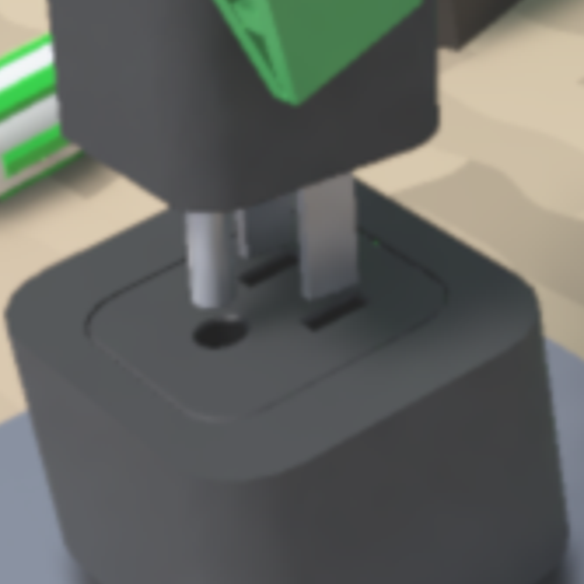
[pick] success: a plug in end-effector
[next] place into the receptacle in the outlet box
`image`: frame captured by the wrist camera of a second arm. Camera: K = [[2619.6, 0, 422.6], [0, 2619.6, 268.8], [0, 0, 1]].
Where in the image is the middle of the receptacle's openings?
[265, 309]

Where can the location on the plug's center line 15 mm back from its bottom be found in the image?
[251, 161]

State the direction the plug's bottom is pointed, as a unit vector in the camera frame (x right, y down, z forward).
[0.03, 0.88, 0.47]

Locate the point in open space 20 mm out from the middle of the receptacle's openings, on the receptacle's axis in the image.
[234, 154]

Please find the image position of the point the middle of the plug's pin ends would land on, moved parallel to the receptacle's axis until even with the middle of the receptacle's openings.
[264, 307]

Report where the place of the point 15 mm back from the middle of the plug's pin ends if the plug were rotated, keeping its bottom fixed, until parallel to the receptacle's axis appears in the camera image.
[236, 169]

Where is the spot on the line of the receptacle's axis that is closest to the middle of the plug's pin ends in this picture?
[260, 286]

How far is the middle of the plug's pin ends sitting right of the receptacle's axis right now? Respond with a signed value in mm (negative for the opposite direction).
-0.1

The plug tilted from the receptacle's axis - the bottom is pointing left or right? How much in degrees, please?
7° left

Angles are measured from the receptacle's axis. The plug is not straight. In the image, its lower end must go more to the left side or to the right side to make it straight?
right
